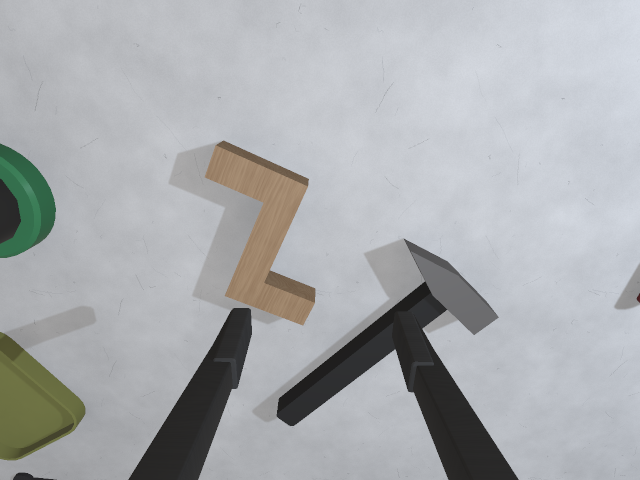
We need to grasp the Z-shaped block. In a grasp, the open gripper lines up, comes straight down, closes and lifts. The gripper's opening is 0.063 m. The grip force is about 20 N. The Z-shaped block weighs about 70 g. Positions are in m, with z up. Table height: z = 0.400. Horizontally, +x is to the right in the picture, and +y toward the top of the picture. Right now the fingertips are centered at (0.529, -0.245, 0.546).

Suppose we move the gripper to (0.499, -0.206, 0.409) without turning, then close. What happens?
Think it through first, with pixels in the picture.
Open fingertips: (237, 169) and (322, 171)
Their height above the table: 0.009 m
Way in: a finger hits the Z-shaped block at (222, 164).
Answer: A finger hits the Z-shaped block on the way in.
